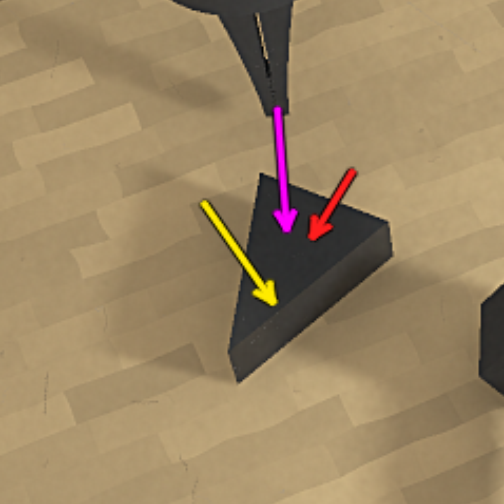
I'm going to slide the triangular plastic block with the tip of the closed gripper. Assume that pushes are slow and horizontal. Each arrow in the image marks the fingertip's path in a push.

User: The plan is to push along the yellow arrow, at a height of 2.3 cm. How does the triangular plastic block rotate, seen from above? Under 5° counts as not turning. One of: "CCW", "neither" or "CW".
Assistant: CCW

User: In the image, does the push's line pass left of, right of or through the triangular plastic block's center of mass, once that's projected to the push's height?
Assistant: Left of it

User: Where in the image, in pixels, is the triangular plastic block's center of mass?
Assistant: [296, 264]

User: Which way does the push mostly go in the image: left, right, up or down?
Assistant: down

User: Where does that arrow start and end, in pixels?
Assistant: From [204, 203] to [272, 301]
